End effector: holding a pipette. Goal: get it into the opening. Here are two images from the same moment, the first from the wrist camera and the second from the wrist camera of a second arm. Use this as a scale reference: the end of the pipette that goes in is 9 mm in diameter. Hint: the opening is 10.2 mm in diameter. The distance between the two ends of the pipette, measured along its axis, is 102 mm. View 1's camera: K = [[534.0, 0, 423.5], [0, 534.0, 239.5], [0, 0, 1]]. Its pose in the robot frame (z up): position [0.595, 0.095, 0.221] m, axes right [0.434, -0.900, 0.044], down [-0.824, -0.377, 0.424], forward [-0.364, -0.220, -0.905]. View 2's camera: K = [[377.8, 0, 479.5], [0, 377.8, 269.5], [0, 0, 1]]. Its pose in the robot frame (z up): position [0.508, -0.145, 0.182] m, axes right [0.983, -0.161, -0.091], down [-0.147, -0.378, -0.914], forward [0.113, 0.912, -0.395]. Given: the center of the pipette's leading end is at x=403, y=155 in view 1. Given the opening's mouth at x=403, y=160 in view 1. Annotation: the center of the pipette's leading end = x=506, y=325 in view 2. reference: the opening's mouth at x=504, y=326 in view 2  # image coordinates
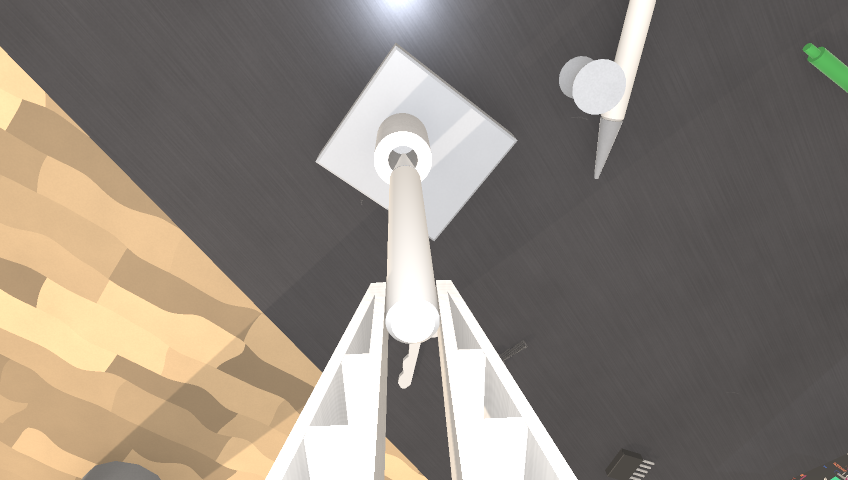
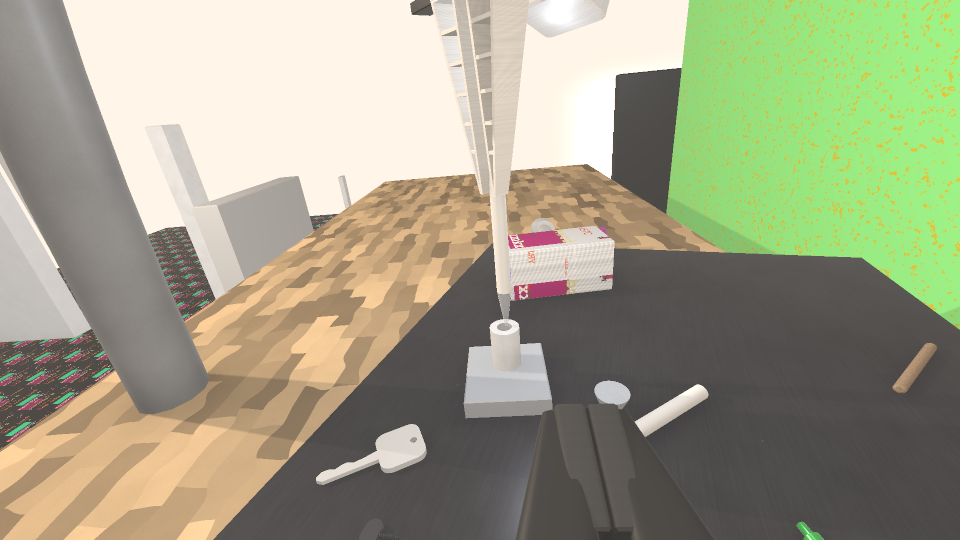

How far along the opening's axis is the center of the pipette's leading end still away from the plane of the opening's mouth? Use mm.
0 mm
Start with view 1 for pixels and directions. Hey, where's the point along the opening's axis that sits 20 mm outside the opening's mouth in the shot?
x=403, y=178
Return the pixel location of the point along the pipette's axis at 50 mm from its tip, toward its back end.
x=406, y=210
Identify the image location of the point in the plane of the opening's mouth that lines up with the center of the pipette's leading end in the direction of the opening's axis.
x=403, y=155
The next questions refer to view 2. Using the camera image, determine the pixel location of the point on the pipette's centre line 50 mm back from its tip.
x=501, y=257
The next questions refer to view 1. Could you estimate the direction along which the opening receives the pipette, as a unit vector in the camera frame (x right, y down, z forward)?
[-0.04, -0.42, 0.90]
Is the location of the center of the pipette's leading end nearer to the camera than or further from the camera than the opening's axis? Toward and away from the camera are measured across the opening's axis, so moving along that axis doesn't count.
Nearer
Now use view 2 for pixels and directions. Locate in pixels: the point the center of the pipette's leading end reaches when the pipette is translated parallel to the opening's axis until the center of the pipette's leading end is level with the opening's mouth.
x=506, y=326
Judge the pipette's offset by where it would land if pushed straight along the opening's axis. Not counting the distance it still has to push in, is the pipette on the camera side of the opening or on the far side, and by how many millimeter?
On the far side, 1 mm.
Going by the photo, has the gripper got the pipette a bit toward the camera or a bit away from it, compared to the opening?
A bit away from the camera, 1 mm.
